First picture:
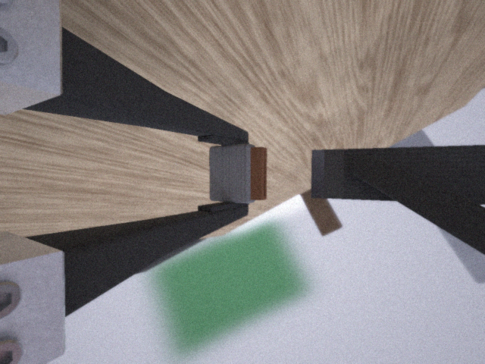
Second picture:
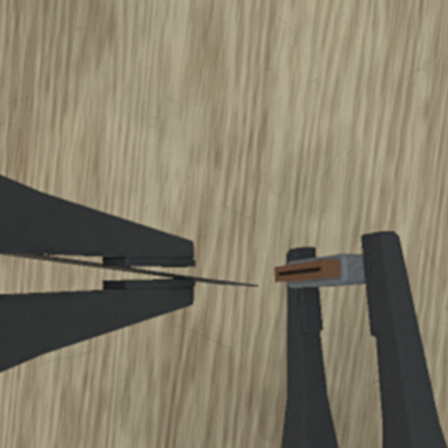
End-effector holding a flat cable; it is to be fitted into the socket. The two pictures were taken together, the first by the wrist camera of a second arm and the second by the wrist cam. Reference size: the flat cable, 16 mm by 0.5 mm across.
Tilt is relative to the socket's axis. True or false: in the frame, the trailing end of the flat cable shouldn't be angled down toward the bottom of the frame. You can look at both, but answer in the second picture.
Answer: False

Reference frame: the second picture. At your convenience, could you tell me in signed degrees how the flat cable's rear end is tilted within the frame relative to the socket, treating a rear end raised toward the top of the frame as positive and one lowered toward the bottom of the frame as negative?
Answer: +7.6°

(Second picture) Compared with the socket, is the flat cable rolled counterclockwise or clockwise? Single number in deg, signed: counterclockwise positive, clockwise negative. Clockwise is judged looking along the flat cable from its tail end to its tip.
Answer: -4.7
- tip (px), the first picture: (311, 173)
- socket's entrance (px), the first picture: (264, 173)
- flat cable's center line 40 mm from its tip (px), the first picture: (462, 174)
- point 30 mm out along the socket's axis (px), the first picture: (350, 173)
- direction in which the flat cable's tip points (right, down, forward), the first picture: [-0.92, -0.01, 0.38]
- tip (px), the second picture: (238, 285)
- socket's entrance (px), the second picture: (297, 271)
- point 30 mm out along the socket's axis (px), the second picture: (196, 271)
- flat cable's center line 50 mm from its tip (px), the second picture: (29, 256)
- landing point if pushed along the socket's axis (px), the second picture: (297, 284)
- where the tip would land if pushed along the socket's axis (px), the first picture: (261, 173)

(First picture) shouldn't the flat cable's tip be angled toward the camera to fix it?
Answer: no
